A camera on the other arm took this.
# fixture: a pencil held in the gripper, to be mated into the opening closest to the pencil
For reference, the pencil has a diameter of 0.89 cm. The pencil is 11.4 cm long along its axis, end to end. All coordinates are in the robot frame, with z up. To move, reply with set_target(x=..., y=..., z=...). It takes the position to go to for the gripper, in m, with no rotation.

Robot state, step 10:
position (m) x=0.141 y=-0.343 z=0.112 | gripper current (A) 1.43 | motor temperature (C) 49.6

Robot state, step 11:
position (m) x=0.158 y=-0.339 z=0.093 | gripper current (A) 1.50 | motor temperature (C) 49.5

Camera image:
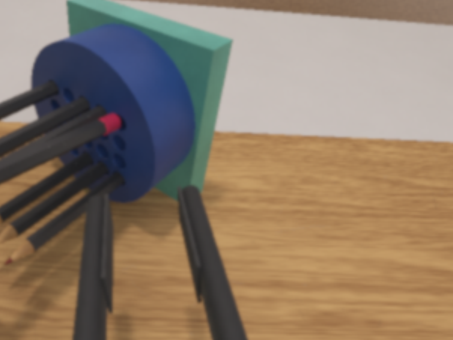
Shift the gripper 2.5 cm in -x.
set_target(x=0.133, y=-0.339, z=0.093)
